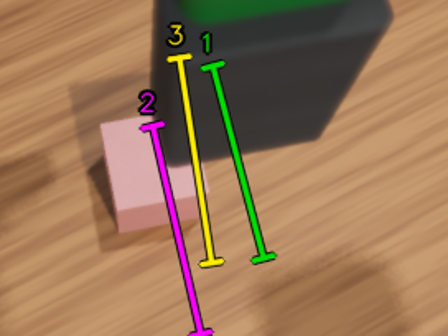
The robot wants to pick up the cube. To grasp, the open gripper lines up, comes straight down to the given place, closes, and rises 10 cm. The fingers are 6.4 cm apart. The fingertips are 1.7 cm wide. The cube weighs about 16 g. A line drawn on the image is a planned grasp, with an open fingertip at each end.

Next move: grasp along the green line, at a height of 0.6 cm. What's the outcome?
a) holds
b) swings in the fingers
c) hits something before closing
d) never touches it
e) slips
d
